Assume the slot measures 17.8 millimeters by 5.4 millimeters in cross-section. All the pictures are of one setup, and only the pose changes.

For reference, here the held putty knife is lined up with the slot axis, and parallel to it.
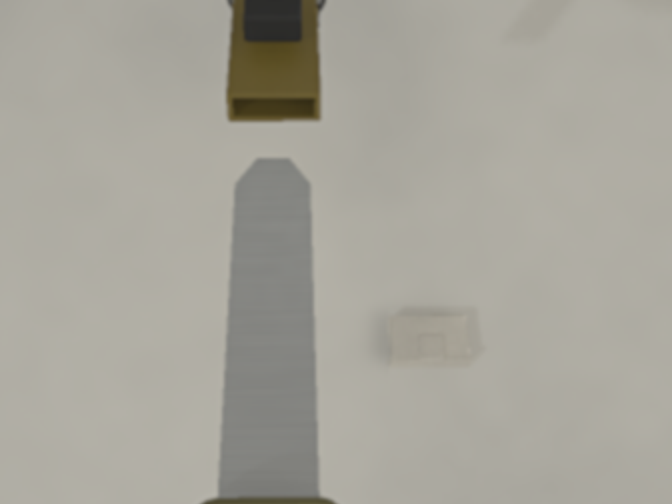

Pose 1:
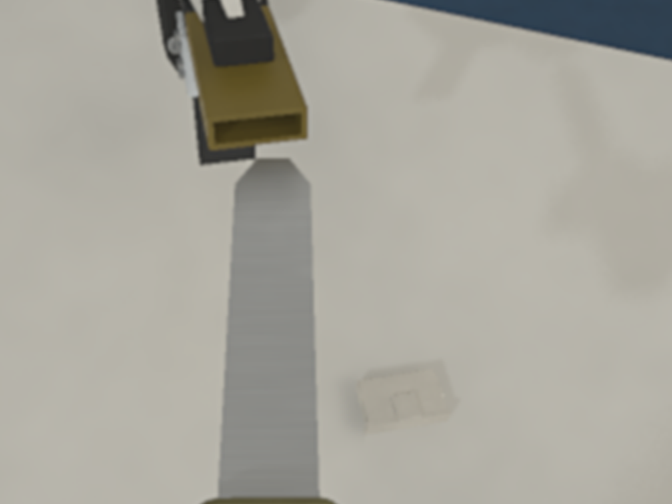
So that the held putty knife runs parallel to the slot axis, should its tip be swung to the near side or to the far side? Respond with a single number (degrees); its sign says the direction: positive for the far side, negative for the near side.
5.5
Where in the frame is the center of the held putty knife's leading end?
[273, 160]
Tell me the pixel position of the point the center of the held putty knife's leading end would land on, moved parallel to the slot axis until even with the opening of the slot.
[271, 152]
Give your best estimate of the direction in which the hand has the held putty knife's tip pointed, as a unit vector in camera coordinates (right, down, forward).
[-0.02, -0.75, 0.67]
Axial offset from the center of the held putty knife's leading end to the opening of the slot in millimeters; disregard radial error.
2.5 mm

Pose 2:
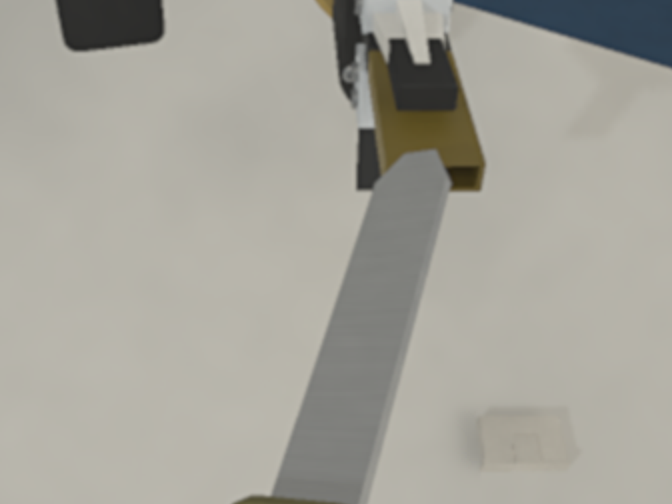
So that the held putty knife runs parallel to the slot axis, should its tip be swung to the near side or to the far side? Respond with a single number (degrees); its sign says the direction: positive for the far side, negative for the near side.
6.3
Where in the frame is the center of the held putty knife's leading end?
[421, 153]
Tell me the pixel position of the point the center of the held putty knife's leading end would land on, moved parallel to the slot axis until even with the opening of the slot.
[419, 144]
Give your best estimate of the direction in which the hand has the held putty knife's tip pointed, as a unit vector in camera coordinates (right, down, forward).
[0.29, -0.75, 0.59]
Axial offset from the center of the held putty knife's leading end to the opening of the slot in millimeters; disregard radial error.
3.2 mm

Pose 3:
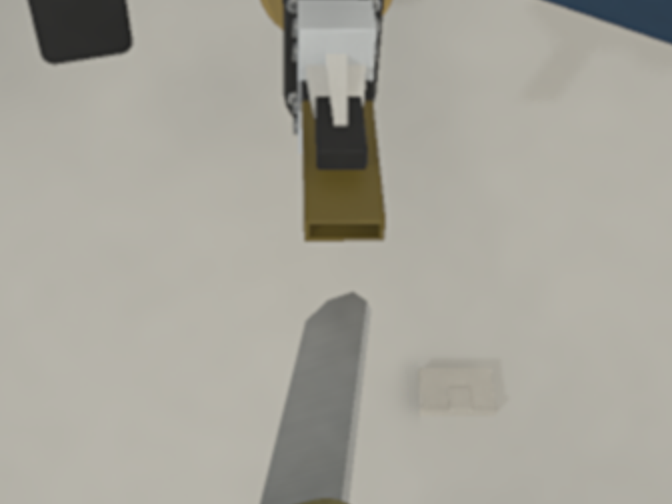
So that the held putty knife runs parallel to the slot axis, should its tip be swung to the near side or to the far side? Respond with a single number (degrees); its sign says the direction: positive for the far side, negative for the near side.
-24.3
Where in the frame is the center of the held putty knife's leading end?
[341, 297]
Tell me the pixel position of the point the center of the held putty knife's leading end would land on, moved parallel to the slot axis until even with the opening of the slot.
[337, 225]
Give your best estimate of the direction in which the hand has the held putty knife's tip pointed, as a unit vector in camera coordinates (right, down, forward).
[0.12, -0.41, 0.90]
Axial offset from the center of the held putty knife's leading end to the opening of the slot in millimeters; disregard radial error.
22.2 mm
